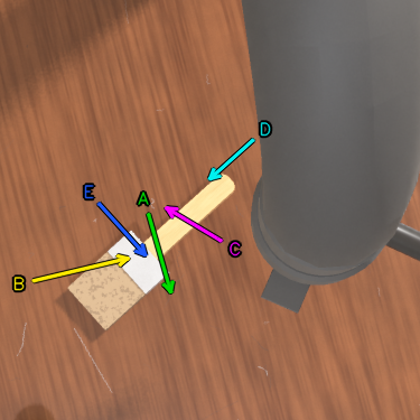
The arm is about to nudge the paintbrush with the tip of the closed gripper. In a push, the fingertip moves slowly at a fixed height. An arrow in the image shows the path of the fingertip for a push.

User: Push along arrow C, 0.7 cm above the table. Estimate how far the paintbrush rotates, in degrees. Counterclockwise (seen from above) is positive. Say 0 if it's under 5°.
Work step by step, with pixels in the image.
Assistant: The push goes from (221, 240) to (166, 208).
In the image, it goes mostly left.
The center of mass is at (145, 256).
The push's line passes above the center of mass.
Pushing left, above the center of mass, turns it counterclockwise.
Answer: 24
